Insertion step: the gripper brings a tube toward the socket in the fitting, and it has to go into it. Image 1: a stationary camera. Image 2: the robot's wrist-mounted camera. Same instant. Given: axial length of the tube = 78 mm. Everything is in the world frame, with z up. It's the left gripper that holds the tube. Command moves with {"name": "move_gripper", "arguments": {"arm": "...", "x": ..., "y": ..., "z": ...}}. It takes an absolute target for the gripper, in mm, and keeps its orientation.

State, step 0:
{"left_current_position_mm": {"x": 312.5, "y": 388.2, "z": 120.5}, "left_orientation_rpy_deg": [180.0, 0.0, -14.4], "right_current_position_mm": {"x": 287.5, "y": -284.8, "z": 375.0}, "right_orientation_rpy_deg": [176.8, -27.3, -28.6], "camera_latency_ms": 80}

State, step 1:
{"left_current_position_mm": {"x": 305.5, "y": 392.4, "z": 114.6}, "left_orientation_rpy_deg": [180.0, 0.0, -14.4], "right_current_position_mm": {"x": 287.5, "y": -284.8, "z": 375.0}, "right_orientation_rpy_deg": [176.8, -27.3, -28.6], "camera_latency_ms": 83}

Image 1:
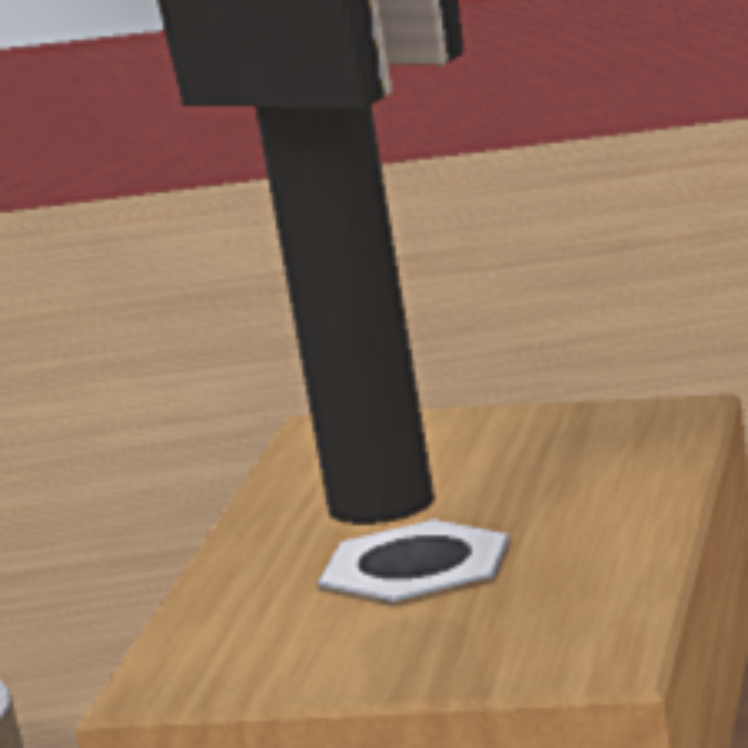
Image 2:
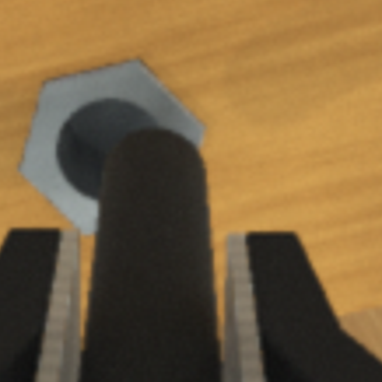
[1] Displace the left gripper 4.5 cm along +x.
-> {"name": "move_gripper", "arguments": {"arm": "left", "x": 350.5, "y": 392.4, "z": 114.6}}
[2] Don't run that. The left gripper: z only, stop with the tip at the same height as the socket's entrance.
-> {"name": "move_gripper", "arguments": {"arm": "left", "x": 305.5, "y": 392.4, "z": 104.7}}
